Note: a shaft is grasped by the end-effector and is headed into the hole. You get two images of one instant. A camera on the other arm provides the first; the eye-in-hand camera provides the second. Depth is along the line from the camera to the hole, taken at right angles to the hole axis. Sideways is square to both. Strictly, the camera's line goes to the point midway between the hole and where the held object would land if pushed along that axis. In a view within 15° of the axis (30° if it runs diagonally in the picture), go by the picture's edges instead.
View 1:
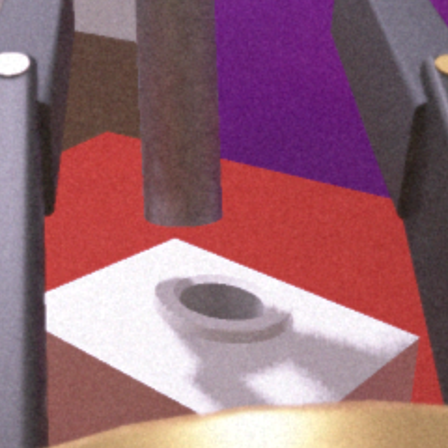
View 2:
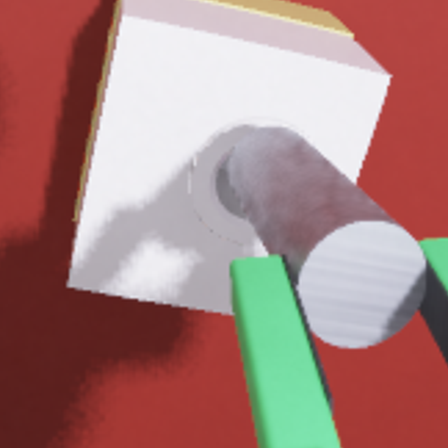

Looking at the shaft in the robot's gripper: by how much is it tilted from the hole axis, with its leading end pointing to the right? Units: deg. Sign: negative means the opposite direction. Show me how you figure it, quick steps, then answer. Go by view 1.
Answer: Leading end at (183, 215)
50 mm back along its center line: (176, 51)
If it were straight, that would be at (198, 54)
The difference has a component of 22.4 px to the left
At about 3.38 px/mm, that's 22.4 / 3.38 = 6.6 mm
Its back end leans asin(6.6 / 50) = 8° that way, so its leading end points to the right
Final answer: +8
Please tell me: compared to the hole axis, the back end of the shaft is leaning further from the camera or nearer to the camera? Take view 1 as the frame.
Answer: further
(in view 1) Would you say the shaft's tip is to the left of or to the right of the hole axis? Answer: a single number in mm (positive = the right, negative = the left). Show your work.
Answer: Leading end at (183, 215), hole at (222, 295)
Gap along the axis ≈ 21.5 mm
Pushed straight in, it lands at (177, 282)
Its miss has a component of 46.5 px to the left
Scale that way ≈ 3.33 px/mm
Offset = 46.5 / 3.33 = 14.0 mm
Final answer: -14.0
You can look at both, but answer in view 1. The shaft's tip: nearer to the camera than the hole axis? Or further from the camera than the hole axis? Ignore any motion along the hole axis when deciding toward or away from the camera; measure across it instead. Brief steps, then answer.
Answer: View 1: leading end at (183, 215), hole at (222, 295)
View 2: leading end at (272, 169), hole at (258, 185)
Let g be the gap along the axis, d the offset away from view 1's camera, and s the offset to the right in view 1
s ≈ -13.9 mm
In view 1 it looks 21.4 mm out along the axis: 0.9 g + 0.43 d + 0.01 s = 21.4
In view 2 it looks 4.7 mm across the axis (right is positive): 1.0 d + 0.01 s = 4.7
Solving: g = 21.6 mm, d = 4.8 mm
Final answer: further
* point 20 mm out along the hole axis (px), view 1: (229, 232)
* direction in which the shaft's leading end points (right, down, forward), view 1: [0.04, 1.00, 0.05]
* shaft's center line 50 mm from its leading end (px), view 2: (321, 231)
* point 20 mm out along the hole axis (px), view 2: (269, 216)
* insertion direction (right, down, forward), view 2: [-0.01, -0.45, 0.89]
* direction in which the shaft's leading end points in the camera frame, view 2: [-0.05, -0.31, 0.95]
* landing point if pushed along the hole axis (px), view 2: (260, 139)
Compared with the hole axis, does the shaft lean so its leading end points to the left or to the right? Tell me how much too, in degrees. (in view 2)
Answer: left, 5°
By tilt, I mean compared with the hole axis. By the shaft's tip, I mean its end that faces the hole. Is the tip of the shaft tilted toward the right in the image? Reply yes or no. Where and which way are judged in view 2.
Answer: no
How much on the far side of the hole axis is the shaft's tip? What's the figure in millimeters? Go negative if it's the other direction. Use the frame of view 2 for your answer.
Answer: -13.9
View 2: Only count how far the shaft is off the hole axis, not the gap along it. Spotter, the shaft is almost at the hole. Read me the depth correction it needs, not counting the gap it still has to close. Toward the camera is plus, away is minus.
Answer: -13.9 mm
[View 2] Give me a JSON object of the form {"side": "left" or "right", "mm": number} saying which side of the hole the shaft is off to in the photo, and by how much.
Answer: {"side": "right", "mm": 5.1}
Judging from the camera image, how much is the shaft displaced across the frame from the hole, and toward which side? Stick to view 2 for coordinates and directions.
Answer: 5.1 mm toward the right
